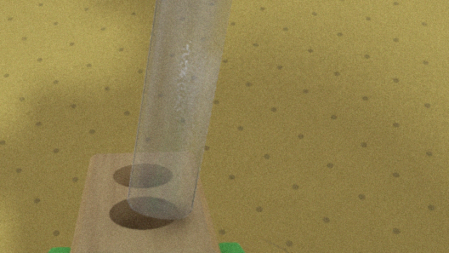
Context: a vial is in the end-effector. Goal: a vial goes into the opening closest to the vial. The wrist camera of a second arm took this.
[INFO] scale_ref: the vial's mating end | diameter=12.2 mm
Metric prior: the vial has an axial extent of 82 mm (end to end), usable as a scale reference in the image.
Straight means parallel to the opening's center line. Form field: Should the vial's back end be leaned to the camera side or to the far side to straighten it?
The back end should be leaned 10° to the camera side.

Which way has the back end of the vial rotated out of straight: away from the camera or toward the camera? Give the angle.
Away from the camera, 10°

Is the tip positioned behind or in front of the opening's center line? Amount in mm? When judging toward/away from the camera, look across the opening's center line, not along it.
In front, 1.6 mm

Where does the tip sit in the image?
(159, 209)

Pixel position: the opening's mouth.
(143, 212)

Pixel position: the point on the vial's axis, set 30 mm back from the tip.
(187, 38)

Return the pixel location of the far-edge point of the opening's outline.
(144, 196)

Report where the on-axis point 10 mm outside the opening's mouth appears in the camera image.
(142, 163)

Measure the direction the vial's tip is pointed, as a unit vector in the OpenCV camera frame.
[-0.15, 0.94, 0.32]

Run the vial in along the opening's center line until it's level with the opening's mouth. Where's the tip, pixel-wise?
(159, 216)
